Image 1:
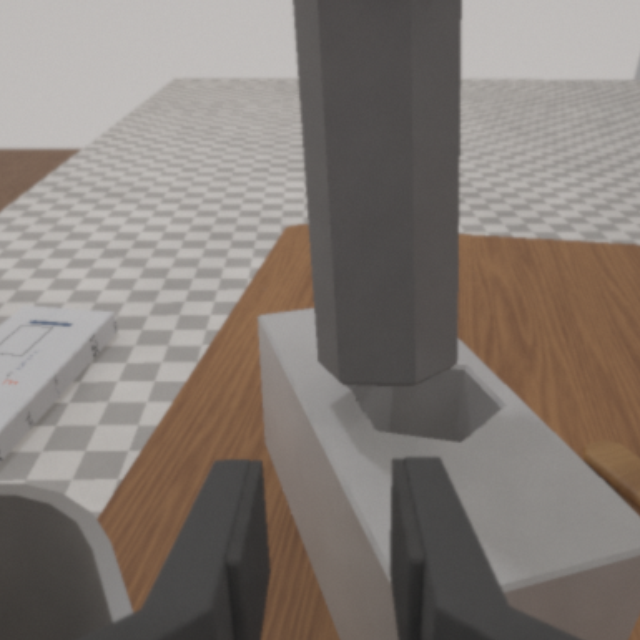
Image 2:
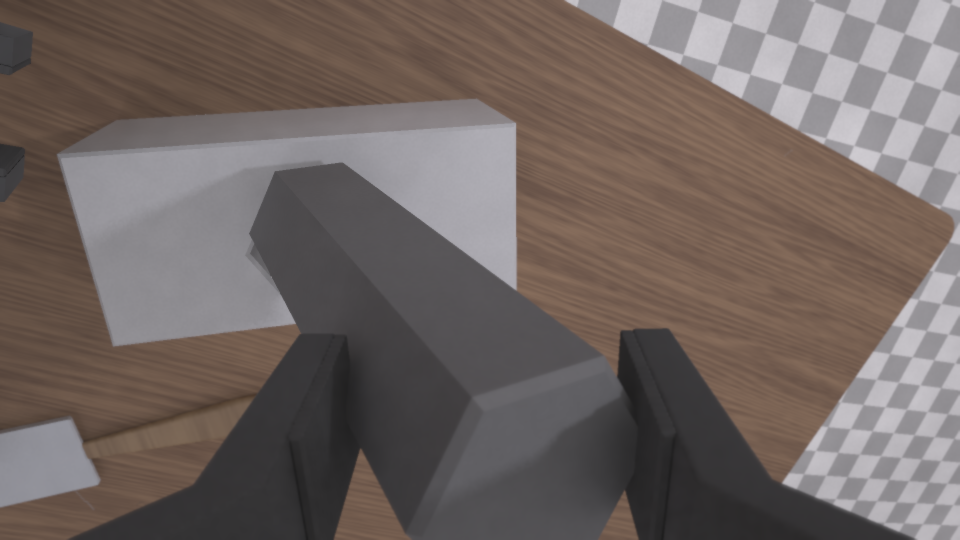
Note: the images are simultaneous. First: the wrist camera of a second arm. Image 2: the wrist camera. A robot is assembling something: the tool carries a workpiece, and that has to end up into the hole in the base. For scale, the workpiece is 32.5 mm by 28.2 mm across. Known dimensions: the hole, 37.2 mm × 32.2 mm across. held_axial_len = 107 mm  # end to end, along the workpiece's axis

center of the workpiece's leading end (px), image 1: (386, 367)
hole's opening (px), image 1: (424, 395)
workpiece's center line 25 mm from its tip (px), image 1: (382, 258)
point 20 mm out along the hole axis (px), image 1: (433, 323)
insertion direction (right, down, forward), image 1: [-0.01, 0.83, 0.56]
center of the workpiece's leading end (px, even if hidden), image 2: (315, 220)
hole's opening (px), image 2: (321, 247)
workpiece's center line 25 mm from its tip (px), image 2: (343, 252)
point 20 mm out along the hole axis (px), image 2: (320, 276)
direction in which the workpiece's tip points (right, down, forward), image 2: [-0.46, -0.34, 0.82]
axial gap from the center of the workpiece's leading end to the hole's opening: 10.0 mm
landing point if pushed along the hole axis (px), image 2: (316, 209)
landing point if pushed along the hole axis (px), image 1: (383, 402)
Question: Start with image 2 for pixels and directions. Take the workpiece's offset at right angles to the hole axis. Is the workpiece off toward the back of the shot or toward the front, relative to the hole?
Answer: Toward the front
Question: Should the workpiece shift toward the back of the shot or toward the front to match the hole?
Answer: Toward the back
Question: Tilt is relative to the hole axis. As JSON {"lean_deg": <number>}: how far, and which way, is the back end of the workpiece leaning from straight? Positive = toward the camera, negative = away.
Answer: {"lean_deg": 2}
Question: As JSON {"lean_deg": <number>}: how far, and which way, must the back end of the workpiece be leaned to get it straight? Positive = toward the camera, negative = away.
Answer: {"lean_deg": -2}
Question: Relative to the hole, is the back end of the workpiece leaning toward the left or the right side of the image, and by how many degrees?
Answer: Toward the right side, 14 degrees
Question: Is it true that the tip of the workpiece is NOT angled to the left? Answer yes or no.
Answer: no
